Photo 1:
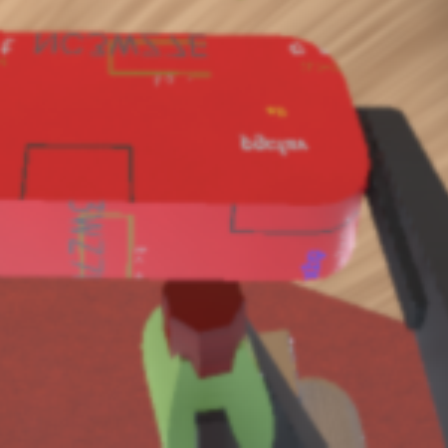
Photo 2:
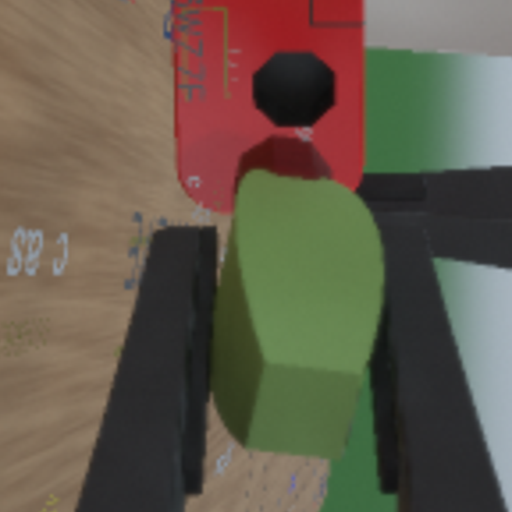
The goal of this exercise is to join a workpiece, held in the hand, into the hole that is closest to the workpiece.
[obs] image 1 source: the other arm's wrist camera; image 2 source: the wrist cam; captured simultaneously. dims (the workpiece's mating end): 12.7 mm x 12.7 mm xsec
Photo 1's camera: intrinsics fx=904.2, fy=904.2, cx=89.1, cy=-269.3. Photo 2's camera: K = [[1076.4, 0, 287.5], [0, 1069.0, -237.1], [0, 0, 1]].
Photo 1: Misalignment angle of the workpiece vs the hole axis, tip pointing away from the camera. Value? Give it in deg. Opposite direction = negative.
3

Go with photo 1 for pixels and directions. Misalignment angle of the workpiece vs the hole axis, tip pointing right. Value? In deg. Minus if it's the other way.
-4

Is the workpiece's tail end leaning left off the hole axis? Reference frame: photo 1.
No

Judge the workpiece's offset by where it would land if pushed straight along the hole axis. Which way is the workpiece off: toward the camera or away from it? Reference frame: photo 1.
Away from the camera, 2.2 mm.

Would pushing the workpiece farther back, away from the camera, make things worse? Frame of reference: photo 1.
Yes
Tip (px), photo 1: (203, 293)
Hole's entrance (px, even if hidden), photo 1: (199, 209)
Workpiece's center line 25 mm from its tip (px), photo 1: (205, 393)
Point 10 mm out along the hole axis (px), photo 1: (196, 253)
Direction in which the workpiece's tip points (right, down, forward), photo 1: [-0.06, -0.92, -0.38]
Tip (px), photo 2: (281, 176)
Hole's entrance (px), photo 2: (294, 89)
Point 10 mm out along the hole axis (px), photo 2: (295, 119)
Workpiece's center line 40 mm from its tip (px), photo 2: (303, 408)
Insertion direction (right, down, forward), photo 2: [0.00, -0.16, 0.99]
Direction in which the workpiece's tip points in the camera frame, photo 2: [-0.06, -0.22, 0.97]
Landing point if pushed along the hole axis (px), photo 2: (282, 100)
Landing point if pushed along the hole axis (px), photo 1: (211, 198)
